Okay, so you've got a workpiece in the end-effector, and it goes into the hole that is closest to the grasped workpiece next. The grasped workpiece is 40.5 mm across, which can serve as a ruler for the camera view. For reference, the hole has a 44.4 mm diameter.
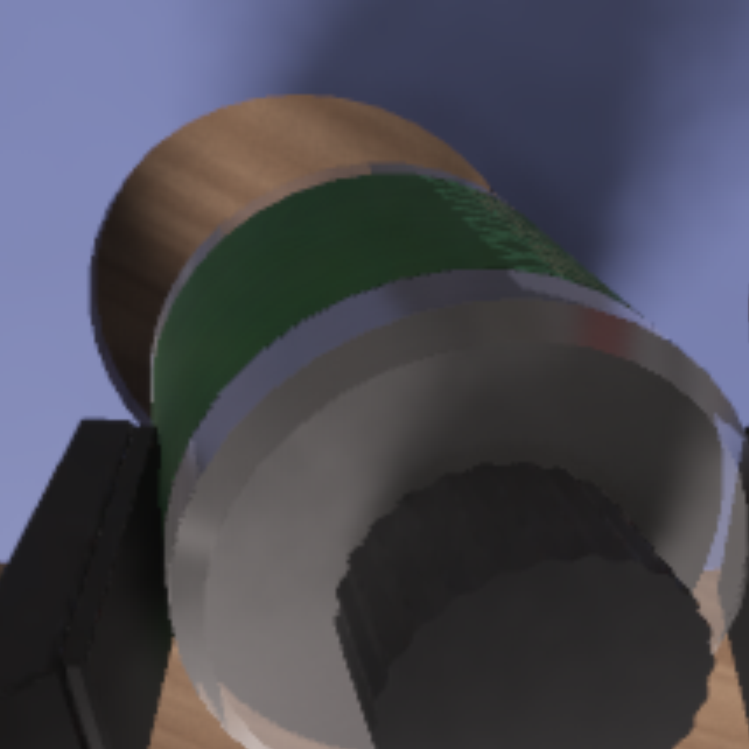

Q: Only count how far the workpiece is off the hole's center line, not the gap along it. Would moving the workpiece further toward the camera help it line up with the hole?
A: Yes

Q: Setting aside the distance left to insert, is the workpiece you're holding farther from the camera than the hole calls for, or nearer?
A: Farther

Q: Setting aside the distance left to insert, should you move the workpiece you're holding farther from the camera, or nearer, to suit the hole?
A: Nearer

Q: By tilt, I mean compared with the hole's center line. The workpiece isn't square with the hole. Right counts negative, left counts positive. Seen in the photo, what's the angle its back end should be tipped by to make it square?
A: 14°

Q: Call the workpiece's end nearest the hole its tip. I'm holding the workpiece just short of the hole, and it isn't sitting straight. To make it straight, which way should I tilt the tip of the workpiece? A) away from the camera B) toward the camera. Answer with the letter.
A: B

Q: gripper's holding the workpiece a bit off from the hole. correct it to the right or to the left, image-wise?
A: to the left

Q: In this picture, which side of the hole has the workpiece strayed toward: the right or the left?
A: It has strayed toward the right.

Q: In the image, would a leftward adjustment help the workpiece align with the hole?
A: Yes
